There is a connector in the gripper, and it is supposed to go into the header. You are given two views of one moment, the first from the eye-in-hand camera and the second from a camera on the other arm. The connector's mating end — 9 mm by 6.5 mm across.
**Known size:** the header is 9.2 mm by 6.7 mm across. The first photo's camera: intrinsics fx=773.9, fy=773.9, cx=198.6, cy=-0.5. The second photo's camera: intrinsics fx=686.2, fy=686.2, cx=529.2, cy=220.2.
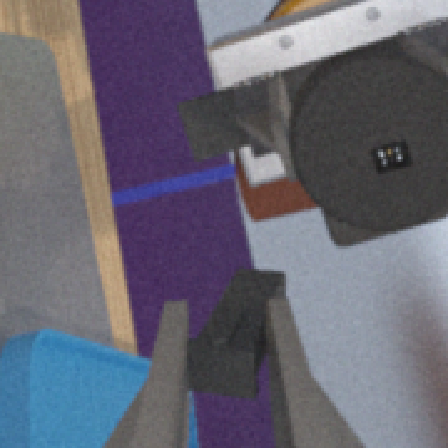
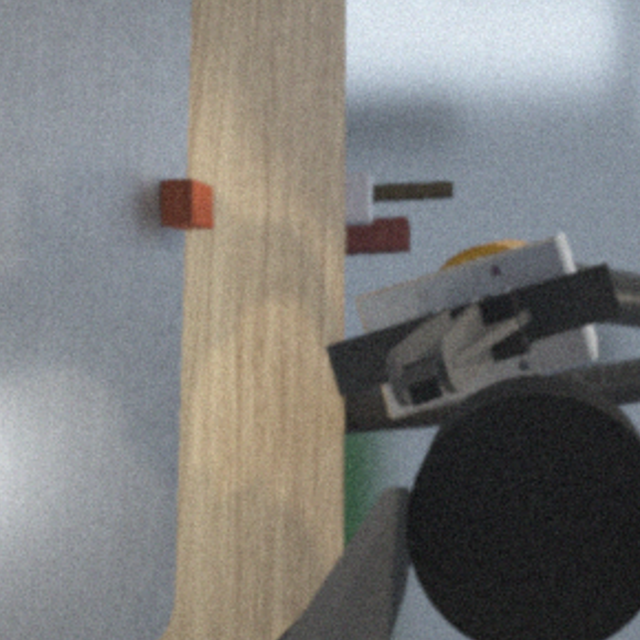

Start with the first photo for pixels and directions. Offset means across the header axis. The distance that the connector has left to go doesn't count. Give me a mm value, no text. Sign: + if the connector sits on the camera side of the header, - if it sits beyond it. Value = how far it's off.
-4.1

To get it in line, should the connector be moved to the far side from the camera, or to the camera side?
To the camera side, 4.1 mm.

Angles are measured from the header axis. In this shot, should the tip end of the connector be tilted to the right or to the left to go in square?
It should be tilted to the left.

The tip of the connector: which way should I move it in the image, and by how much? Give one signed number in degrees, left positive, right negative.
11°

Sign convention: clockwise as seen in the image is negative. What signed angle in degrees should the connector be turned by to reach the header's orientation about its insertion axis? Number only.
16

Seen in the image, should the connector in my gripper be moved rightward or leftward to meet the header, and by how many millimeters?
Rightward, 31.9 mm

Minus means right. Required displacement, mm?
-31.9 mm
